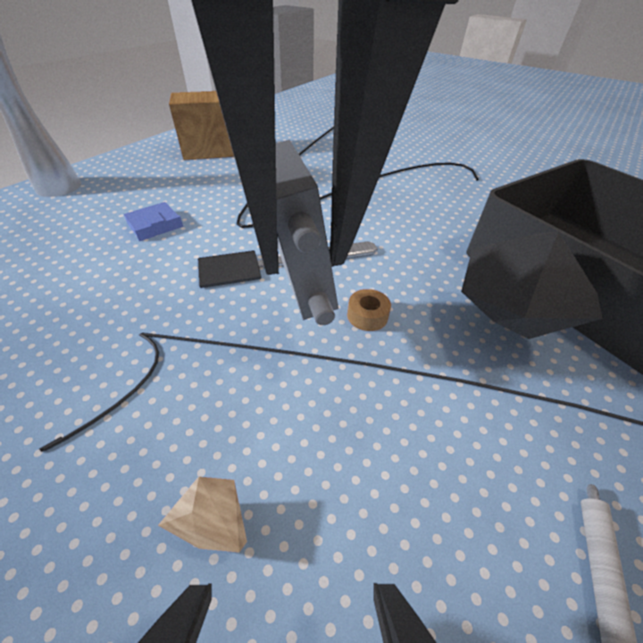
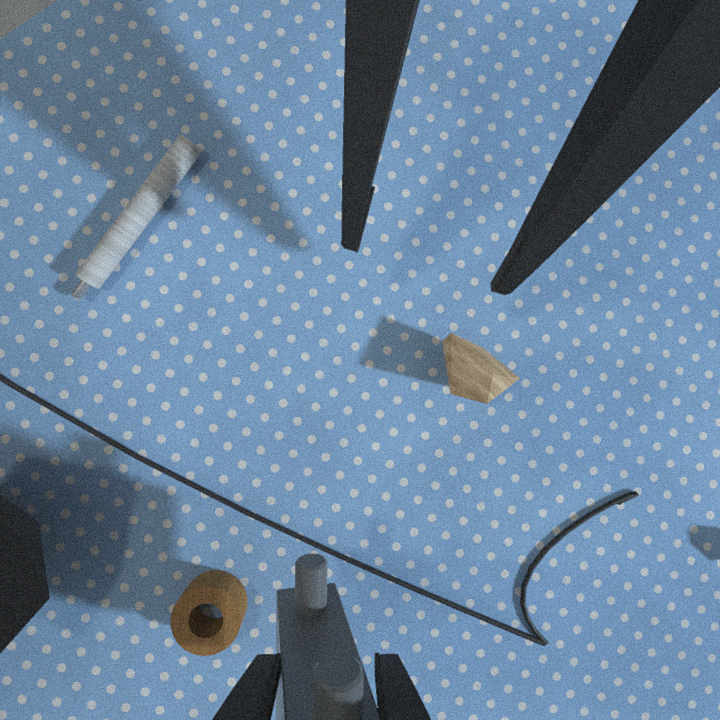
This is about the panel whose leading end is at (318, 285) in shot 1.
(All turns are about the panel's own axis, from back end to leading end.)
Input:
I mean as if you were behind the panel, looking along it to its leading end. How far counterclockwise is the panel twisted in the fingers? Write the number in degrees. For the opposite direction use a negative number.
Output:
-12.4

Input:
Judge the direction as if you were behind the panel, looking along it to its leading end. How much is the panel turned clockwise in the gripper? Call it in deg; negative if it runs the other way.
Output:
12.4

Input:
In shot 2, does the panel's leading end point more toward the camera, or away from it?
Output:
Toward

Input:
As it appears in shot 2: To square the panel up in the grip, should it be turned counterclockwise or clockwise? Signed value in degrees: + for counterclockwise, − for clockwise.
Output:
-12.4

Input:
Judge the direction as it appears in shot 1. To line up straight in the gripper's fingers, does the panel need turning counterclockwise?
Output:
No
